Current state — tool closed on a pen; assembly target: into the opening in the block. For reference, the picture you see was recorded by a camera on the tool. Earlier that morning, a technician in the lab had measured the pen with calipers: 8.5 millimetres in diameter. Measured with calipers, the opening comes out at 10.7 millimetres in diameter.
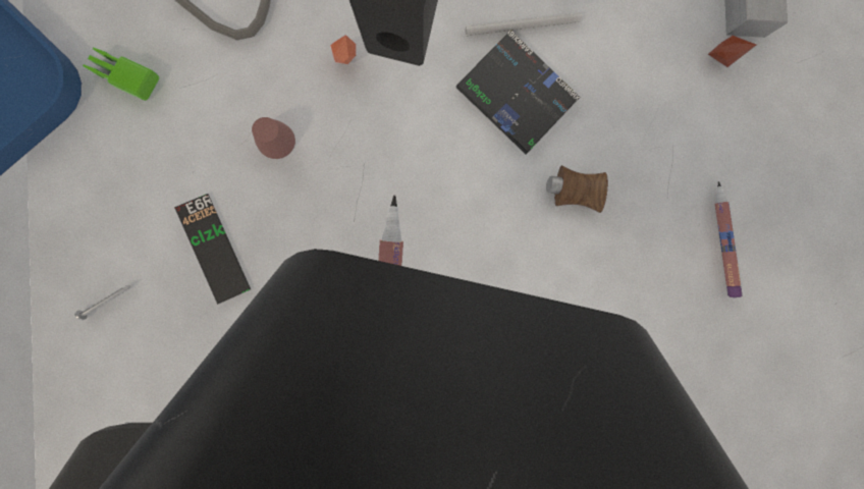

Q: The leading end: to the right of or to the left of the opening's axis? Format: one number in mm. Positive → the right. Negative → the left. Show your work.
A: Leading end at (394, 194), opening at (393, 42)
Gap along the axis ≈ 44.0 mm
Pushed straight in, it lands at (423, 69)
Its miss has a component of 35.7 px to the right
Scale that way ≈ 3.15 px/mm
Offset = 35.7 / 3.15 = 11.3 mm
=> 11.3
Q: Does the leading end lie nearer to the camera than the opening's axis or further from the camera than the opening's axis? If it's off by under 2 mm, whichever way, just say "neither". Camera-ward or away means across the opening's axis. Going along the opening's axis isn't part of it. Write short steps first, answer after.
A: Leading end at (394, 194), opening at (393, 42)
Gap along the axis ≈ 44.0 mm
Pushed straight in, it lands at (423, 69)
Its miss has a component of 16.4 px further from the camera
Scale that way ≈ 1.34 px/mm
Offset = 16.4 / 1.34 = 12.2 mm
=> further
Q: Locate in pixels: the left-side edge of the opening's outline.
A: (375, 36)
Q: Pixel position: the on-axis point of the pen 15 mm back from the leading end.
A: (391, 237)
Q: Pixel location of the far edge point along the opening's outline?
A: (392, 50)
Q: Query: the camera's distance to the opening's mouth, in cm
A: 12.7 cm
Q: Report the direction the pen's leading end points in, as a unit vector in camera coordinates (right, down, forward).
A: [0.07, -0.99, -0.09]
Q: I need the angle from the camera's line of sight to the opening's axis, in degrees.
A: 66
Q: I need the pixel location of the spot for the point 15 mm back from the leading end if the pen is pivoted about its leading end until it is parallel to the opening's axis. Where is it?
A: (384, 236)
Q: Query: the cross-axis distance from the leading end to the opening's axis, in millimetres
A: 16.7
